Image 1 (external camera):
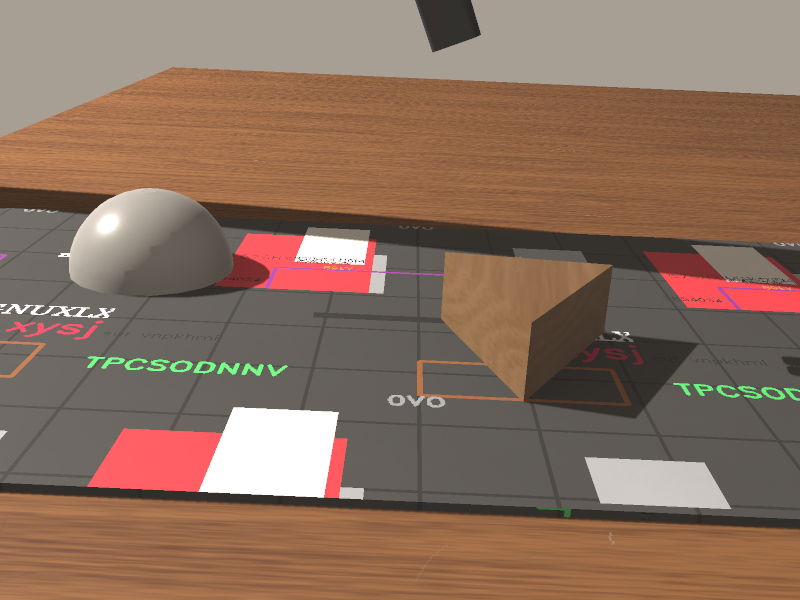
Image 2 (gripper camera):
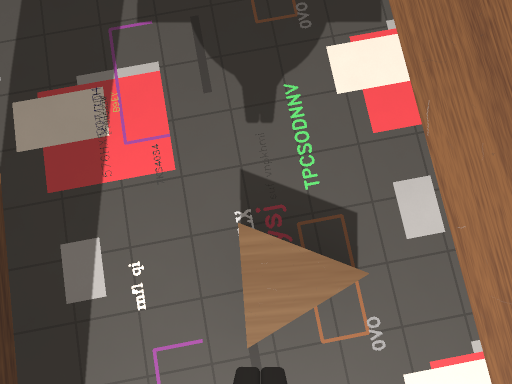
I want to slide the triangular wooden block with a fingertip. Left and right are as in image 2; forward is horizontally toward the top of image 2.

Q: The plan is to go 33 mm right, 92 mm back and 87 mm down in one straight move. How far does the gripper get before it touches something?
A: All the way
